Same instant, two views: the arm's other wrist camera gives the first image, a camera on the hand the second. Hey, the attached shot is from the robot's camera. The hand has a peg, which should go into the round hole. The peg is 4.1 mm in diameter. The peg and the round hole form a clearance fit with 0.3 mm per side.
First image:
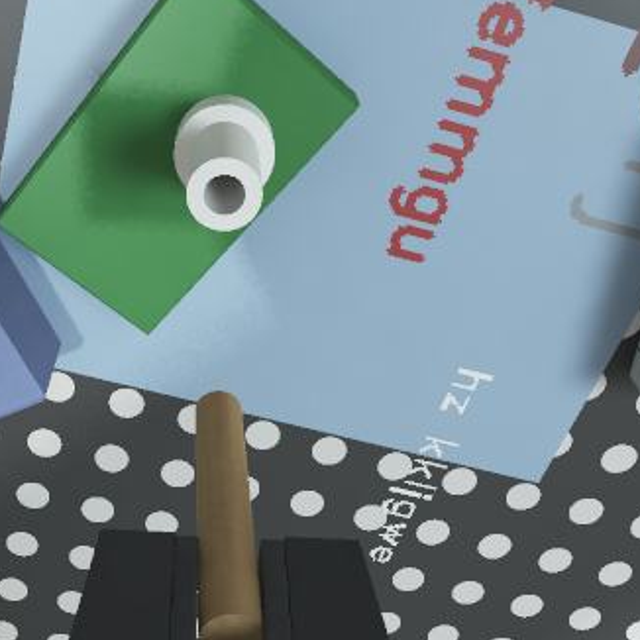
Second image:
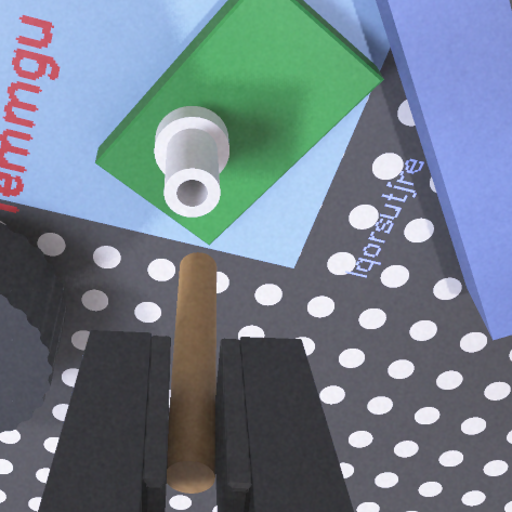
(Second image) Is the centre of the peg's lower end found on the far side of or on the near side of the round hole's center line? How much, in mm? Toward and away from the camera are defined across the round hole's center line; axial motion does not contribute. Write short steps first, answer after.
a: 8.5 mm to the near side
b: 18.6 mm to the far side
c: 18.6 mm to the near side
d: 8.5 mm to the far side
The second image: leading end at (198, 267), round hole at (192, 193)
The first image: leading end at (218, 411), round hole at (224, 195)
Let g be the gap along the axis, d the offset away from the second image's camera, and s the offset to the right in the second image
s ≈ 0.7 mm
In the second image it looks 8.2 mm out along the axis: 0.5 g + 0.87 d - 0.01 s = 8.2
In the first image it looks 18.6 mm out along the axis: 0.34 g - 0.94 d + 0.01 s = 18.6
Solving: g = 31.2 mm, d = -8.5 mm
Final answer: a
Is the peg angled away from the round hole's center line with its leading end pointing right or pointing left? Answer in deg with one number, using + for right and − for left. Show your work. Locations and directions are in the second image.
Leading end at (198, 267)
20 mm back along its center line: (192, 404)
If it were straight, that would be at (200, 398)
The difference has a component of 7.7 px left
At about 11.23 px/mm, that's 7.7 / 11.23 = 0.7 mm
Its rear end leans asin(0.7 / 20) = 2° that way, so its leading end points right
Final answer: +2
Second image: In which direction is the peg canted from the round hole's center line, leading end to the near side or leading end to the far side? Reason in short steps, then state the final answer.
If it were straight, the peg would be seen about 35° from end-on
It's seen about 38° from end-on
Its rear end leans 38 - 35 = 3° to the far side, so its leading end points to the near side
Final answer: near side
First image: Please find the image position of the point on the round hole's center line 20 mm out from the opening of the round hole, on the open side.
(224, 270)
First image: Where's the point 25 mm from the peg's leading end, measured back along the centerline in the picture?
(229, 607)
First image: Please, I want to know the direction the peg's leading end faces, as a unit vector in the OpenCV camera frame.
[0.00, -0.49, 0.87]
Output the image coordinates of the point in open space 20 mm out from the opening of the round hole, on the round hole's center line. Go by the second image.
(192, 270)
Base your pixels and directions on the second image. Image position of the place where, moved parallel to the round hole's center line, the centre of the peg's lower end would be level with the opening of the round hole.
(196, 142)
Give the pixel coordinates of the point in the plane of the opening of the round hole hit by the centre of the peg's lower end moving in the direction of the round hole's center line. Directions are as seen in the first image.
(219, 265)
